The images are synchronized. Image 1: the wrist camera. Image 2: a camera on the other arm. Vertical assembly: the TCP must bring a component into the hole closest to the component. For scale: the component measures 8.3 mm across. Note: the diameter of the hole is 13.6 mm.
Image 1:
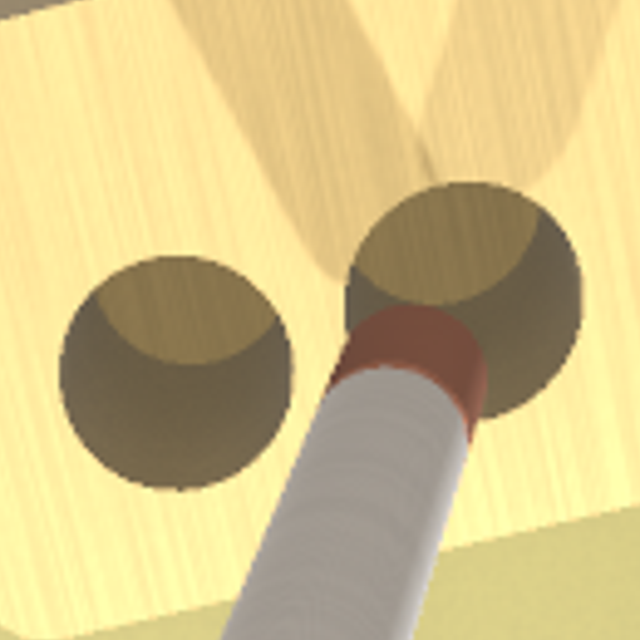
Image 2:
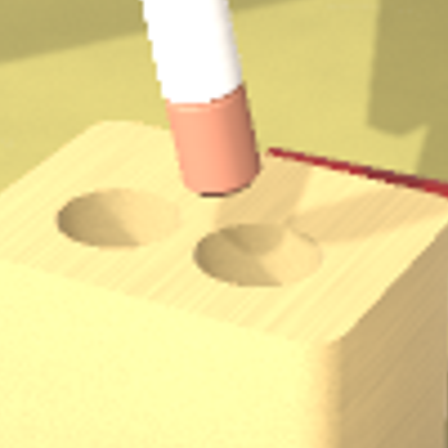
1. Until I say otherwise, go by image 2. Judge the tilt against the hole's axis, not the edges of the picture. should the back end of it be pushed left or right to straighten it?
right

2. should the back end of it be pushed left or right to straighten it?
right

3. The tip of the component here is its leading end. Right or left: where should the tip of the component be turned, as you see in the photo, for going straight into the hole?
left

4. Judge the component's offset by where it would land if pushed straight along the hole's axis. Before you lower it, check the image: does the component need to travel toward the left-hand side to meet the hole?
No

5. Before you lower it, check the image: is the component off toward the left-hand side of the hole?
Yes
